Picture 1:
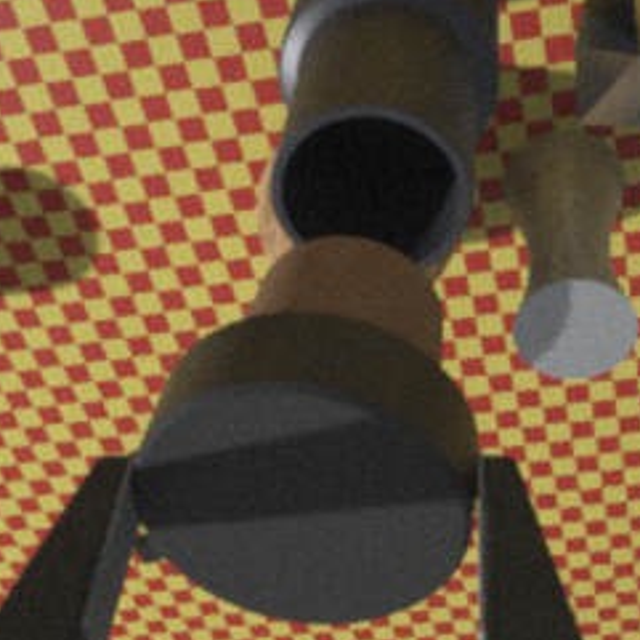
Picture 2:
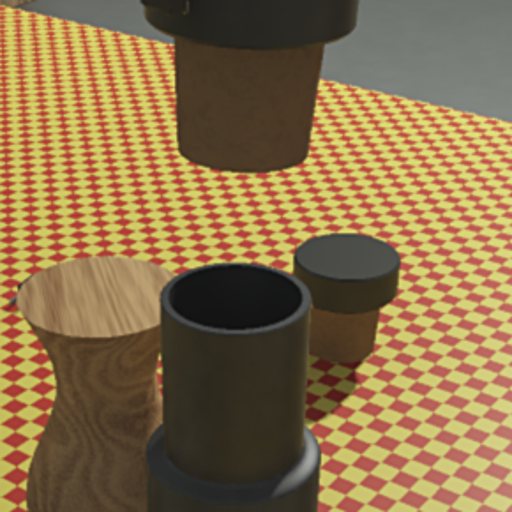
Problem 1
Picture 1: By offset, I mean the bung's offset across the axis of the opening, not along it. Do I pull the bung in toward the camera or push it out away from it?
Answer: Push it out away from the camera, 1.6 mm.
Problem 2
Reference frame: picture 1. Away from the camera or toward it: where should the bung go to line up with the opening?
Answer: Away from it
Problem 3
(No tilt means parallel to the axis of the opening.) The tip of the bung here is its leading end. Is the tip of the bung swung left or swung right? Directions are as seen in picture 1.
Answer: It's swung right.
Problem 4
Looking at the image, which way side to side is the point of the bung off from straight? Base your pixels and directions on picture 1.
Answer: Right
